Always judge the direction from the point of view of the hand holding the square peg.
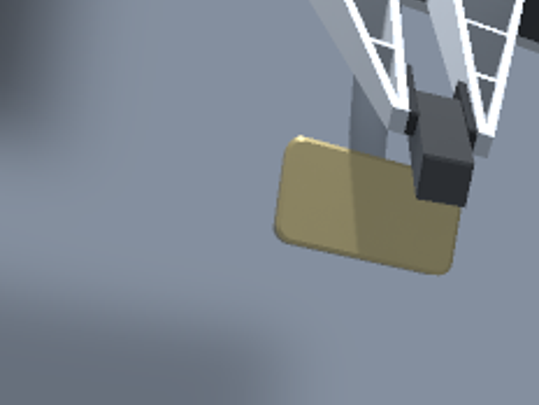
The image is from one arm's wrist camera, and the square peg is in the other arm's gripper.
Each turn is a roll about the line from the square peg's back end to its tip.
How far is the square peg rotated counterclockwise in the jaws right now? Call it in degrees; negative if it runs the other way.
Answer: -5
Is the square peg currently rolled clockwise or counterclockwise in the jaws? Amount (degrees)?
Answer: Clockwise, 5 deg
